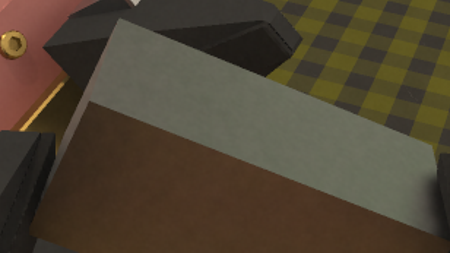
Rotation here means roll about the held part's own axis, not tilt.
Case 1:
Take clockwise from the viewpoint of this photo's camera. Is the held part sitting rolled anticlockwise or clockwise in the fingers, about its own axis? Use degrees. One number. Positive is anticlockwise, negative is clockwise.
-21.4
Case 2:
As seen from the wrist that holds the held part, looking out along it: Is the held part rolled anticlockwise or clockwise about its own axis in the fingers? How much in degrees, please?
clockwise, 21.4°
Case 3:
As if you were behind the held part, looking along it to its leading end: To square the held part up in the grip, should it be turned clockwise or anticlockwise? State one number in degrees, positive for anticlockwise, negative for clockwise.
21.4
